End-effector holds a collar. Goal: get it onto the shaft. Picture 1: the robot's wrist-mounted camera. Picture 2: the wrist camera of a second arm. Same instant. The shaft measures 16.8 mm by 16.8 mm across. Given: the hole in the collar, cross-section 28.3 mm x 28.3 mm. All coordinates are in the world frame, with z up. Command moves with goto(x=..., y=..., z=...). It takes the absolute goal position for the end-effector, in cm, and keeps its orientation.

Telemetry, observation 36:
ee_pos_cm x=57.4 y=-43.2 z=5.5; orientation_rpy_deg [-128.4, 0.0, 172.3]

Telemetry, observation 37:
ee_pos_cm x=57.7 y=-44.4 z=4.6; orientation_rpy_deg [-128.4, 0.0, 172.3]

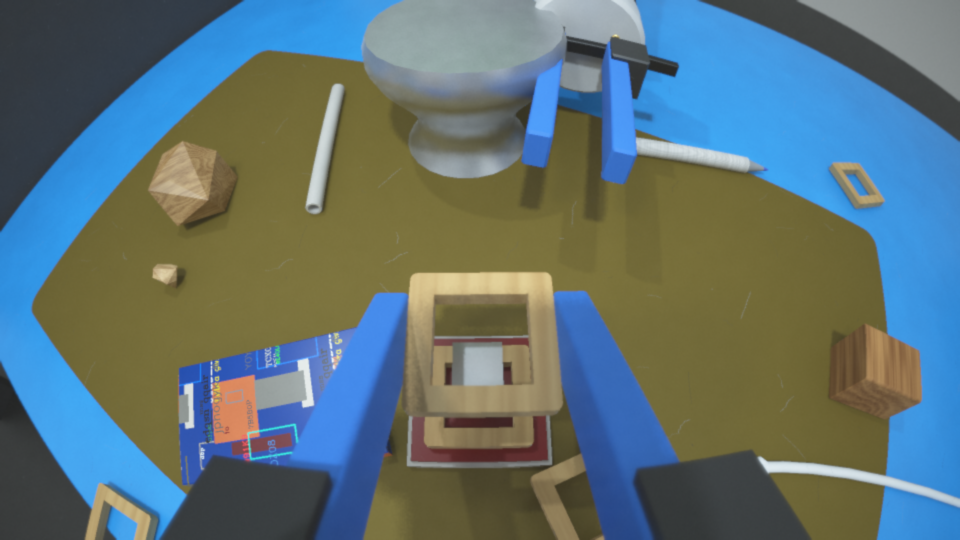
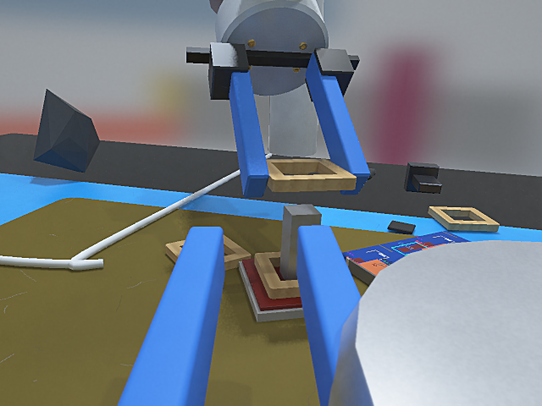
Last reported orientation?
[-128.4, 0.0, 172.3]
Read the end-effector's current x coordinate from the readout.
57.7 cm
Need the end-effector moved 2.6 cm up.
goto(x=57.7, y=-44.4, z=7.2)
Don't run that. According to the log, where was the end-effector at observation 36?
x=57.4 y=-43.2 z=5.5
